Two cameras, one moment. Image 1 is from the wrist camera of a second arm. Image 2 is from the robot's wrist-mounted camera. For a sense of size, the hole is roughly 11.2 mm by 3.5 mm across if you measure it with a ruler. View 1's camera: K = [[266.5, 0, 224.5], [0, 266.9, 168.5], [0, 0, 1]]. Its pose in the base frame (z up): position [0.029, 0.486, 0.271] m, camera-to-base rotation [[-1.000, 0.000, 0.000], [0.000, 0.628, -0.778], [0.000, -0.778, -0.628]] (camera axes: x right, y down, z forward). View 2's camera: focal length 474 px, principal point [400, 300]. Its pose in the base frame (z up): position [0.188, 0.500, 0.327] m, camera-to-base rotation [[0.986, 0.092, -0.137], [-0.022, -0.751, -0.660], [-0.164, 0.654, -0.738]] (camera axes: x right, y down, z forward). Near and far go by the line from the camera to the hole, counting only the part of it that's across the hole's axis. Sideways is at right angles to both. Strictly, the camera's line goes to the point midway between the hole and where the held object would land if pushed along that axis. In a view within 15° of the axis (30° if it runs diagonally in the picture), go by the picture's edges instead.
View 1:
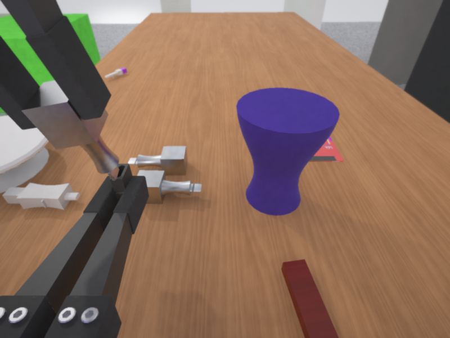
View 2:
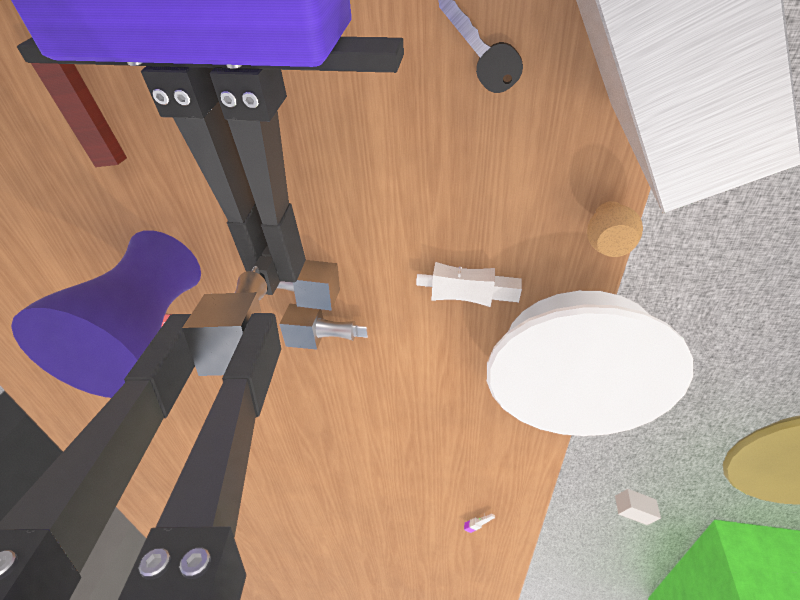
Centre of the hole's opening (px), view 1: [119, 171]
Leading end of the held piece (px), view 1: [116, 174]
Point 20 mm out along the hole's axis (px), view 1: [110, 143]
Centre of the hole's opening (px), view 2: [262, 282]
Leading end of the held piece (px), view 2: [257, 275]
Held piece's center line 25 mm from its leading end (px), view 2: [242, 304]
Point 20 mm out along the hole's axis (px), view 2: [244, 310]
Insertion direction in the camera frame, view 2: [0.16, -0.65, 0.74]
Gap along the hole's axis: 2 mm
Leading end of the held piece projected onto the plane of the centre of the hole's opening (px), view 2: [259, 272]
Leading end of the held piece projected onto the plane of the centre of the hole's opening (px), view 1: [116, 177]
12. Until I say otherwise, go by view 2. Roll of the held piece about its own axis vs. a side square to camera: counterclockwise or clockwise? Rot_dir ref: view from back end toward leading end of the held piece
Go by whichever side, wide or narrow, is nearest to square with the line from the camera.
Counterclockwise
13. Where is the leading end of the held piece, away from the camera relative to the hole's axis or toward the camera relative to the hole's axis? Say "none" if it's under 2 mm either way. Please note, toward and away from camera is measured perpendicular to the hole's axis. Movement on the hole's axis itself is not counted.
Toward
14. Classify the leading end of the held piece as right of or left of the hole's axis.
Left
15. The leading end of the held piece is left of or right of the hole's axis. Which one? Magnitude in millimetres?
3 mm left
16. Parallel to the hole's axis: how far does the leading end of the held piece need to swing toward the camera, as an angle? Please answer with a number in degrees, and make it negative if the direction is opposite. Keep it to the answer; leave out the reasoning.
+13
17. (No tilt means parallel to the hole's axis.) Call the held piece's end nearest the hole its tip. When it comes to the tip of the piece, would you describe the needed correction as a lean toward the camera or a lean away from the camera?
Toward
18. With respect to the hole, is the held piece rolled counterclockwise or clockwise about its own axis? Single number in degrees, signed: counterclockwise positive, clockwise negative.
+2
